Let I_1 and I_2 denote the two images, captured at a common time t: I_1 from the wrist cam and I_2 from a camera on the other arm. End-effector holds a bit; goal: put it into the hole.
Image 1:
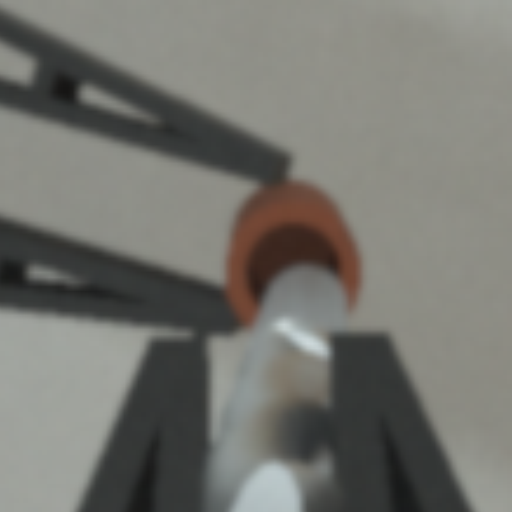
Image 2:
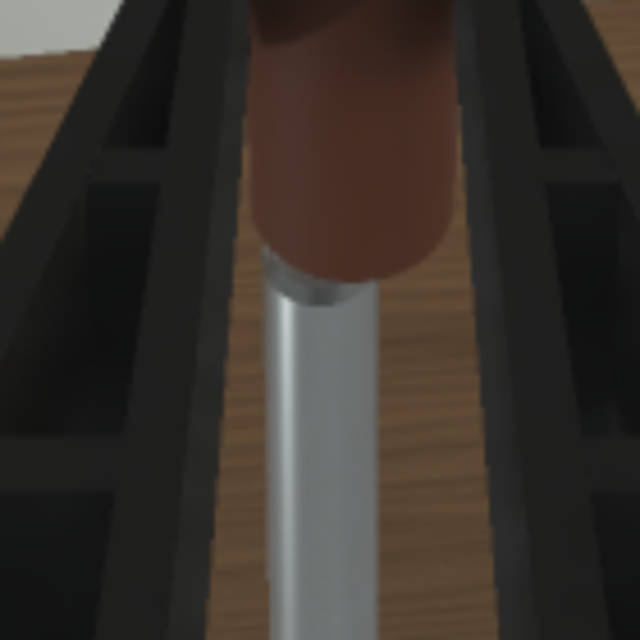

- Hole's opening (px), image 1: [293, 272]
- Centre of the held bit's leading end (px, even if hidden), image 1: [306, 309]
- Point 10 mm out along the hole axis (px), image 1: [295, 285]
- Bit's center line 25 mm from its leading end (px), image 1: [299, 346]
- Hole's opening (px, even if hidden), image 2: [352, 194]
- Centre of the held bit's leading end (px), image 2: [320, 248]
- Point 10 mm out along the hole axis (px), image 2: [352, 312]
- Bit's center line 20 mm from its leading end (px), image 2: [322, 479]
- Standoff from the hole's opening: 6 mm
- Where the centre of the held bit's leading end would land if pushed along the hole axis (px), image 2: [319, 172]
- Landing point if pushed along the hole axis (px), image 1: [304, 300]
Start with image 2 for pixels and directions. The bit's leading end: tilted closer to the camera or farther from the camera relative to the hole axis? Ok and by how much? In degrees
2 degrees farther
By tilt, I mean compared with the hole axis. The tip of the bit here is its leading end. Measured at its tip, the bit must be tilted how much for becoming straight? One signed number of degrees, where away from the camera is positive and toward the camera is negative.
-2°
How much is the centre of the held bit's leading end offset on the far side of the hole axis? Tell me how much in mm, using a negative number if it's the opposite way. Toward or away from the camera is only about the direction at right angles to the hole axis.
+2
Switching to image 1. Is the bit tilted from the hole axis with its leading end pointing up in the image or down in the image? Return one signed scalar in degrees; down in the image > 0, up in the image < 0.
+1
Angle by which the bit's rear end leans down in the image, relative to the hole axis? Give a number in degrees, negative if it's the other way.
-1
